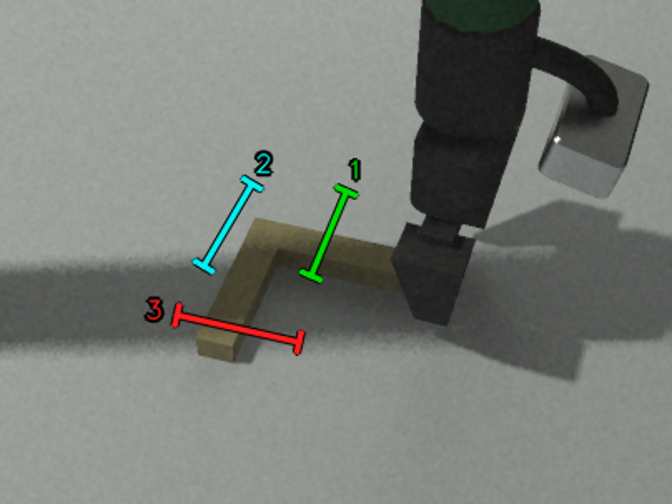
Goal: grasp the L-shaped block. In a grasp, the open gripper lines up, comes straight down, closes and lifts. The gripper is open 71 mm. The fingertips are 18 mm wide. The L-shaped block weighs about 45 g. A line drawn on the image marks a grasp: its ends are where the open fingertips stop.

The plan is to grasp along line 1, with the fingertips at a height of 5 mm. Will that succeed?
Yes
